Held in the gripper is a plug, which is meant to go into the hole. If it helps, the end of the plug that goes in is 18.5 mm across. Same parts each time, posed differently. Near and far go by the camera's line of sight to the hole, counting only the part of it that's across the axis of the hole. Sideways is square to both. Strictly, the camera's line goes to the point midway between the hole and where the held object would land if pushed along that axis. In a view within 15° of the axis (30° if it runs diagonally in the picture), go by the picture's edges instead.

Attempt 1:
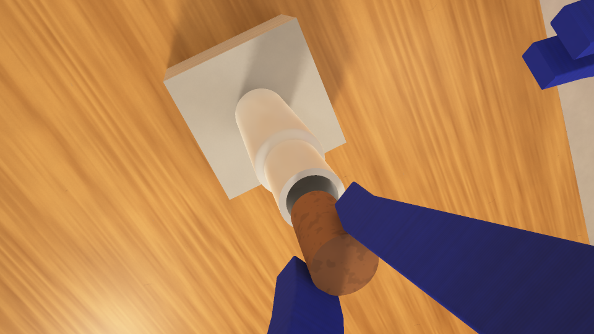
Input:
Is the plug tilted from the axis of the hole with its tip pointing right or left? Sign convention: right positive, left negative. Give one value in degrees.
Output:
0
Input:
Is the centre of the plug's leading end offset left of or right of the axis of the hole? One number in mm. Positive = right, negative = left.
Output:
-1.6
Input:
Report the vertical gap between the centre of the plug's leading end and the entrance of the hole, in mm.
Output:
7.3

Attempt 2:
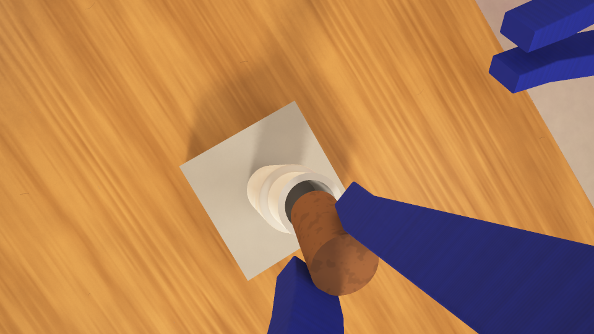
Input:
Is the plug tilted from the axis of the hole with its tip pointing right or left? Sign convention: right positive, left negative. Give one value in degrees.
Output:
-3
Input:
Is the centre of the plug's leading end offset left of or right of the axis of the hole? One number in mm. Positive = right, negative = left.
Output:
-0.9
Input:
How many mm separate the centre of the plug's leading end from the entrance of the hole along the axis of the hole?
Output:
Can't tell exactly from nearly end-on: roughly 8 to 25 mm. A side view would help.

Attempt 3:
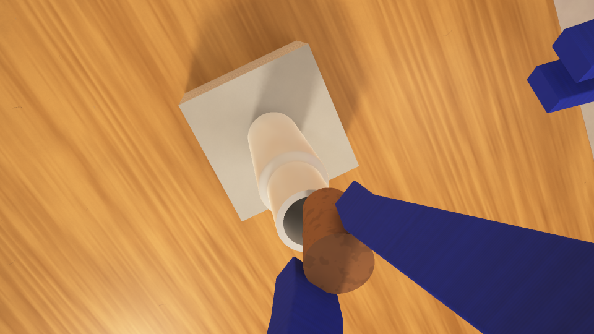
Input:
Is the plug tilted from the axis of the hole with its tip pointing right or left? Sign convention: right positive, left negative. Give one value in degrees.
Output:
8
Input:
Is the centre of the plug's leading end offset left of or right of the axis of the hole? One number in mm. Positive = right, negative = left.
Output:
7.2
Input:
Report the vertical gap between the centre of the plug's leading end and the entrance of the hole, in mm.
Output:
5.5

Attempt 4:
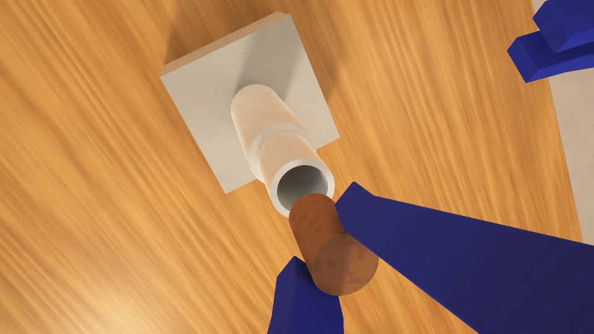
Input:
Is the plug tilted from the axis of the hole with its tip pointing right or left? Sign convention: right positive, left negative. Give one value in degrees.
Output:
-2
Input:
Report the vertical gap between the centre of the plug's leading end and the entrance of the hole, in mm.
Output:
14.0

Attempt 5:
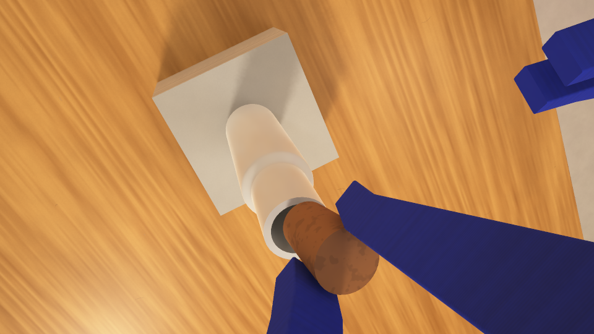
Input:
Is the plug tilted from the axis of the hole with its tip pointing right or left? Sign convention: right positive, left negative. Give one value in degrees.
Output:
-10
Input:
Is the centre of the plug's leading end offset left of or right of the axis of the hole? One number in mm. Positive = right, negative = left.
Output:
3.2
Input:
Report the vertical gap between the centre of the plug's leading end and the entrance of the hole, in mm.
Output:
1.8
